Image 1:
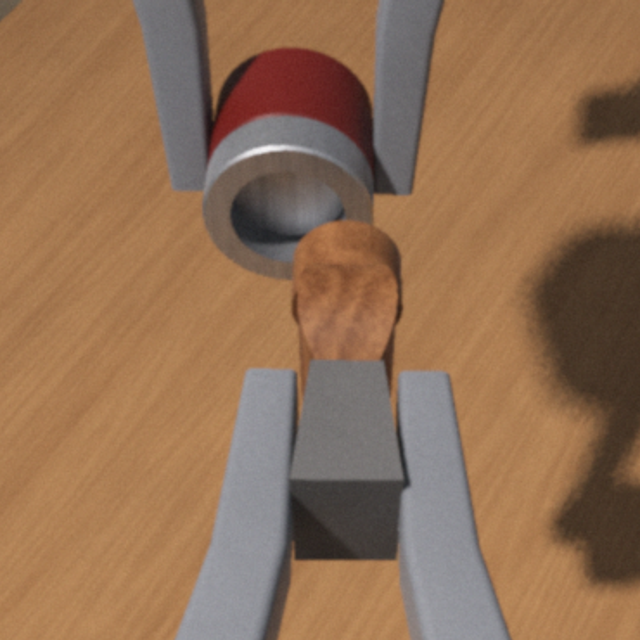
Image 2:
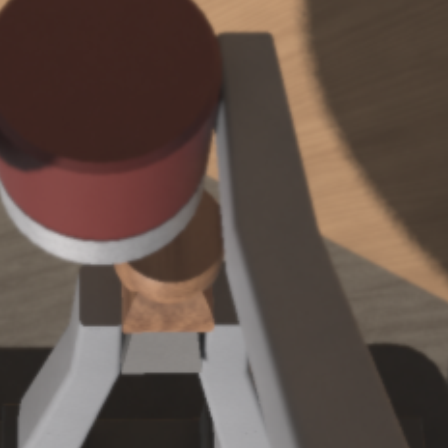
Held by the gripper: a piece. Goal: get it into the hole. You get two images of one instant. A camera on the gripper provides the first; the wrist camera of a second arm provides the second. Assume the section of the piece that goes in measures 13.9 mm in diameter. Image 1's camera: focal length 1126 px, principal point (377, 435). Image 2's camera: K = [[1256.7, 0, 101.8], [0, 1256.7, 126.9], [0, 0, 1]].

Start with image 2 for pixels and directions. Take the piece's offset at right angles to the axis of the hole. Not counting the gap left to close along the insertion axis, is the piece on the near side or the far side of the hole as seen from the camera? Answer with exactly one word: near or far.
near

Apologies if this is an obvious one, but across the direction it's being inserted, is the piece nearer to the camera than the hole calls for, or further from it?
nearer

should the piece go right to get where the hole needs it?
no

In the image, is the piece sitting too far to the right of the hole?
Yes

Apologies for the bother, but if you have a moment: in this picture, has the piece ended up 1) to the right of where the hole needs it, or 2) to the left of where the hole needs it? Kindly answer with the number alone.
1

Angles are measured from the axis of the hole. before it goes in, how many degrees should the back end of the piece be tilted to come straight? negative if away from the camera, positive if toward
+4°
